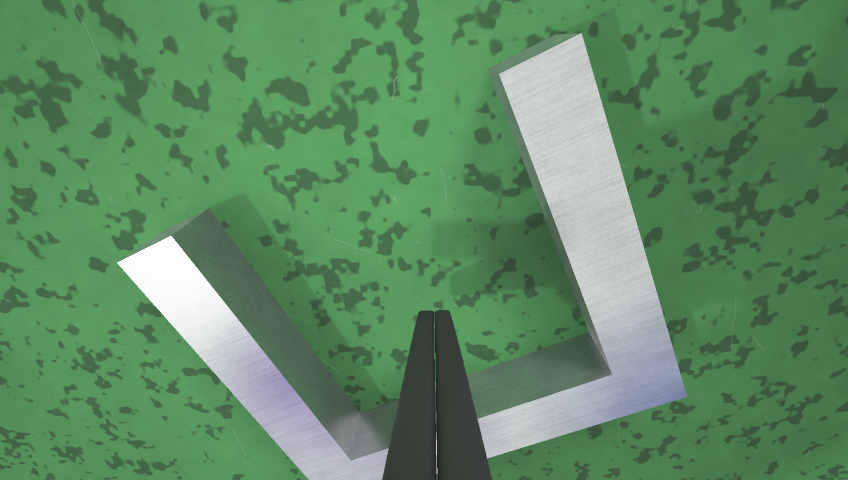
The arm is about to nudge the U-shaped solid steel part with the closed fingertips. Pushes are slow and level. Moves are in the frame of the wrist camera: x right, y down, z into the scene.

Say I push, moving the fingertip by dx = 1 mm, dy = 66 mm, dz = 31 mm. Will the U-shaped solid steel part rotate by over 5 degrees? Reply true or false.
false
